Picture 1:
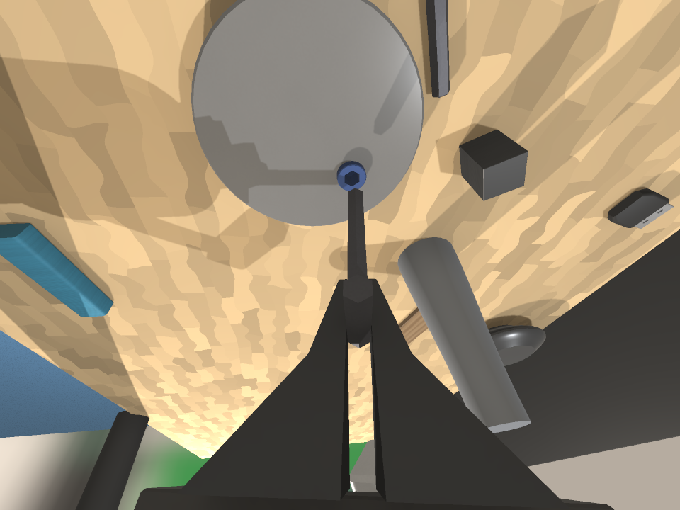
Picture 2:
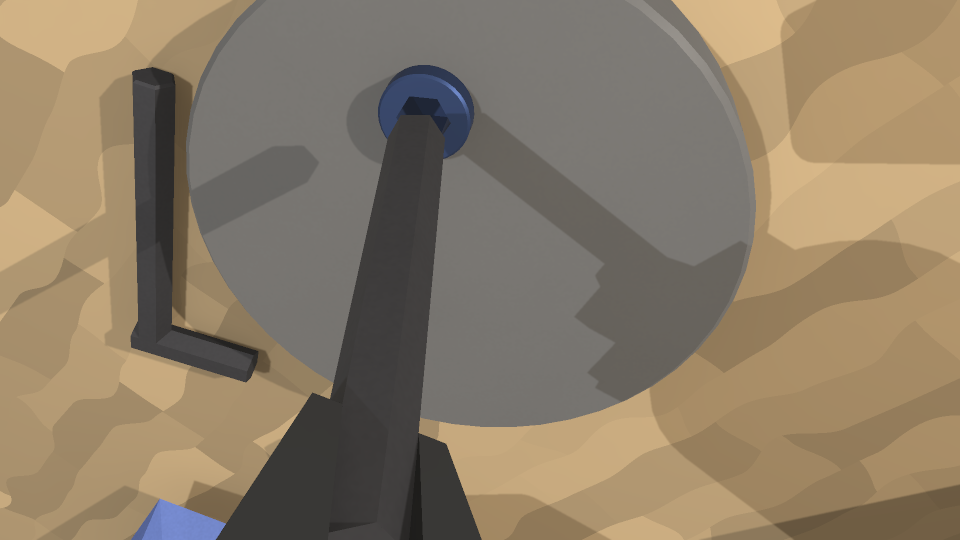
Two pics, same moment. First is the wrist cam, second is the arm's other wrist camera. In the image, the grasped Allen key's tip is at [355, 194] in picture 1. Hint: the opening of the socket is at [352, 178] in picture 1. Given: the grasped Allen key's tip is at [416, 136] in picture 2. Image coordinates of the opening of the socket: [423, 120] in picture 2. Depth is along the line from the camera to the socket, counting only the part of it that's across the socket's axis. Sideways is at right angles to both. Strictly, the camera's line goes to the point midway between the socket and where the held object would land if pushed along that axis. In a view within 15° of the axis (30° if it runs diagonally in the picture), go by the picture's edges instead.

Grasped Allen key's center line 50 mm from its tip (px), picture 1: [357, 282]
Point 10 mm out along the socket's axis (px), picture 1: [354, 189]
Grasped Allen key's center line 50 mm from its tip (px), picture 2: [374, 405]
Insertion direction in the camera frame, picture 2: [0.15, -0.60, 0.79]
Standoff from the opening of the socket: 10.0 mm
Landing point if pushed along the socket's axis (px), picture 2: [431, 106]
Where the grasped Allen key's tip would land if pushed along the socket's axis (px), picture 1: [352, 183]
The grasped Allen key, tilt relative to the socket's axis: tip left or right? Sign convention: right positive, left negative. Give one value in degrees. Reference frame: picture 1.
8
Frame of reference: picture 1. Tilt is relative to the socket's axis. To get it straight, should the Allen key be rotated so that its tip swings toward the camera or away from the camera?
Away from the camera
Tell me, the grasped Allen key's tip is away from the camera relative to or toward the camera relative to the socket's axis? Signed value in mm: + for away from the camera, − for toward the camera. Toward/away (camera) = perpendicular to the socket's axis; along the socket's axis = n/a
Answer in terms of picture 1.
2.6
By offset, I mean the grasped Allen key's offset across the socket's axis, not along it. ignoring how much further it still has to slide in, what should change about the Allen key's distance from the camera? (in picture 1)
make it closer
